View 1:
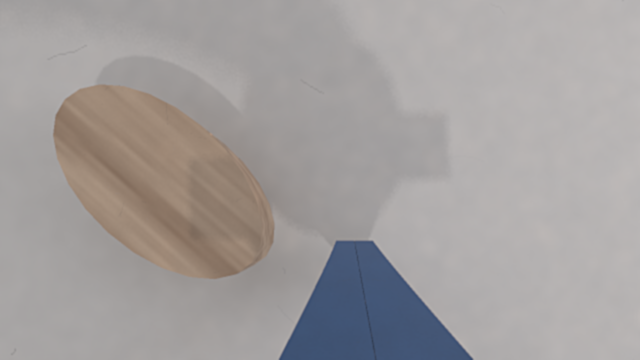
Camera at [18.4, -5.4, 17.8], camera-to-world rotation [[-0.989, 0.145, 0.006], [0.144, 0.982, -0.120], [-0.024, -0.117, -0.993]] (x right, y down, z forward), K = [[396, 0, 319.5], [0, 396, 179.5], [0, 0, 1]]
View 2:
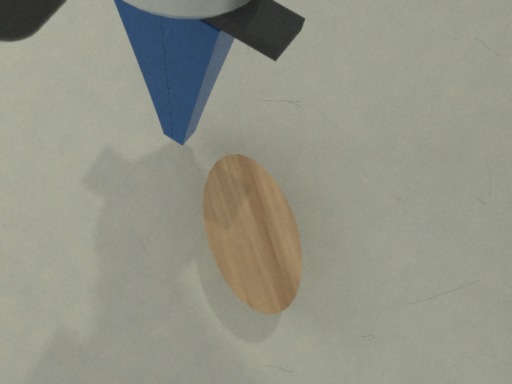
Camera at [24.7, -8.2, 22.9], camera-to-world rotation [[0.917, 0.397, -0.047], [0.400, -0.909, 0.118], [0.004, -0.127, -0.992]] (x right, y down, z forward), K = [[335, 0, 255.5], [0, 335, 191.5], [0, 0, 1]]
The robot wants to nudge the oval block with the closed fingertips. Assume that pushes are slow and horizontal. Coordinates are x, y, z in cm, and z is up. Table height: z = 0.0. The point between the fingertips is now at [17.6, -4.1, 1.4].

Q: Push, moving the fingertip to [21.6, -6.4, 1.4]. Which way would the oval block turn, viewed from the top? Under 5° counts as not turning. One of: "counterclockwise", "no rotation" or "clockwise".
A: no rotation

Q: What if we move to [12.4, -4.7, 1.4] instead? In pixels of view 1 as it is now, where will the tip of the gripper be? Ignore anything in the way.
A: [476, 223]

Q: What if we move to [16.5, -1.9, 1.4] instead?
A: [389, 306]

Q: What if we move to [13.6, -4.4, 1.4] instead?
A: [448, 235]

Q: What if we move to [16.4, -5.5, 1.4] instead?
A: [376, 216]
